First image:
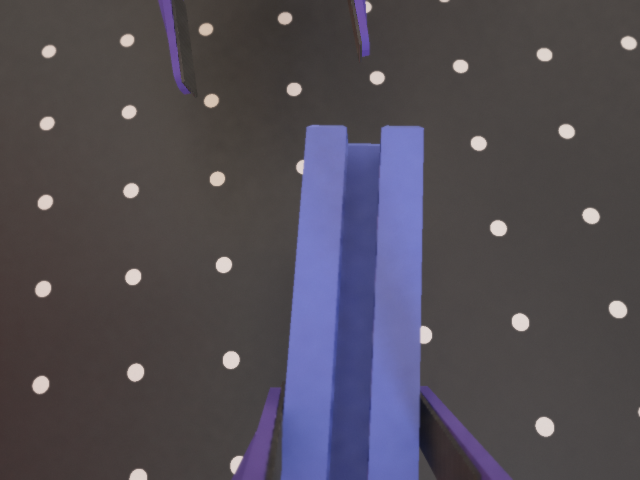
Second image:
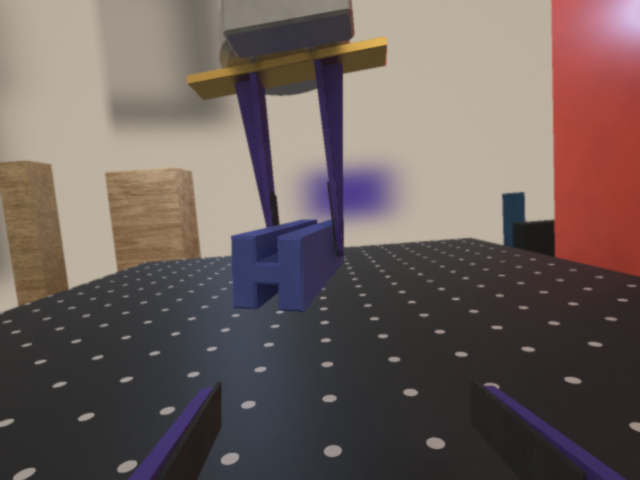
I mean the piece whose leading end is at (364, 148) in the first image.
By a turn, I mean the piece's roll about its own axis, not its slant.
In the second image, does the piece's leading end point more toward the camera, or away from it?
Toward
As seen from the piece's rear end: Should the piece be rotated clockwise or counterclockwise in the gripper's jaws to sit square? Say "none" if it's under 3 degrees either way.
Clockwise
